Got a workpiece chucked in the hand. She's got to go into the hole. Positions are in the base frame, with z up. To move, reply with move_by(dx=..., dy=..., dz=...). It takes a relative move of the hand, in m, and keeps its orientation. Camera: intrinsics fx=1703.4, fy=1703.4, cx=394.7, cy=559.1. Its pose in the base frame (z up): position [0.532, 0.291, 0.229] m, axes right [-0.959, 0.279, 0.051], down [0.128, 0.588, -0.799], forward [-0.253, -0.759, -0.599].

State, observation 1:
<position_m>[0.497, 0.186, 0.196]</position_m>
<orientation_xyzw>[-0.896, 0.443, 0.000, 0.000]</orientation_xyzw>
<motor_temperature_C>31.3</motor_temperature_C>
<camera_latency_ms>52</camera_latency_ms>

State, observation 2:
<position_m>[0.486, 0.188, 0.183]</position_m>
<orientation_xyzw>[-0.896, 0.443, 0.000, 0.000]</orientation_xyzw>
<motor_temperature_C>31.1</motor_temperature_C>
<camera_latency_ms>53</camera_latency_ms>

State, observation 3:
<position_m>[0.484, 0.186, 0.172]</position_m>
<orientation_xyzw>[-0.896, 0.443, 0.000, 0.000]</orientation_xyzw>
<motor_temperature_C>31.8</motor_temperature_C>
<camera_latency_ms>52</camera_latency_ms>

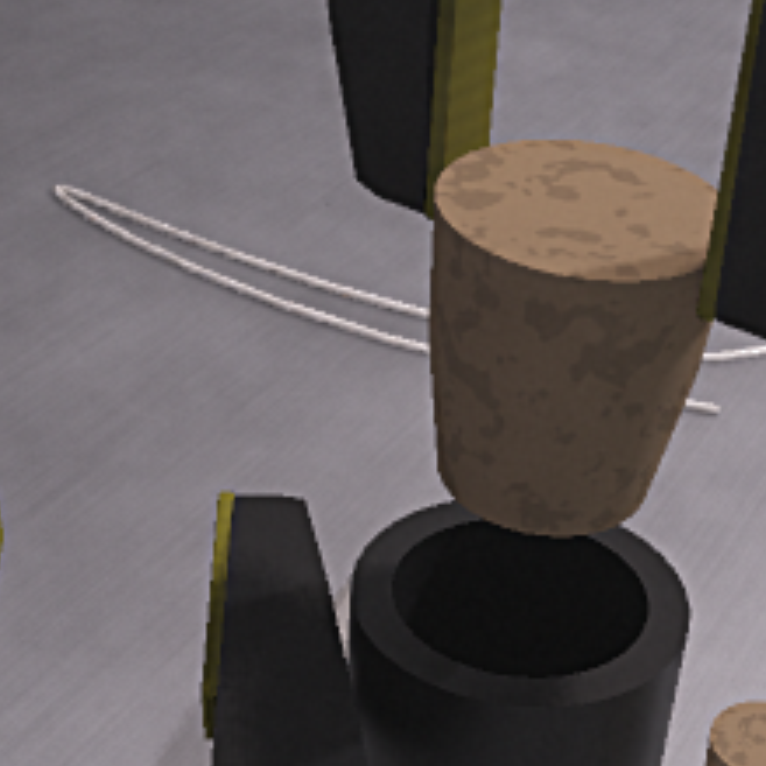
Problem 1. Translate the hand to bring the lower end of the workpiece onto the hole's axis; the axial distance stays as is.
move_by(dx=0.001, dy=0.001, dz=0.000)
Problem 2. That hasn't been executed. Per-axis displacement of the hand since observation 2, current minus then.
[-0.002, -0.002, -0.011]
